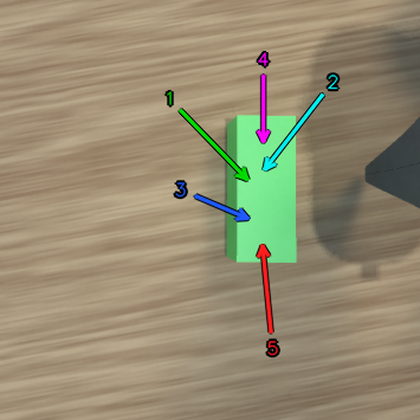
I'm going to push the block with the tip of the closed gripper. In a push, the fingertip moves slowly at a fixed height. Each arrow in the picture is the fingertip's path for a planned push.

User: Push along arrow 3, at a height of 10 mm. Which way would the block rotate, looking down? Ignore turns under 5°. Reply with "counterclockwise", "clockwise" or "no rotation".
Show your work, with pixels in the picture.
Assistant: The push goes from (196, 196) to (247, 218).
In the picture, it goes mostly right.
The center of mass is at (259, 189).
The push's line passes below the center of mass.
Pushing right, below the center of mass, turns it counterclockwise.
Answer: counterclockwise
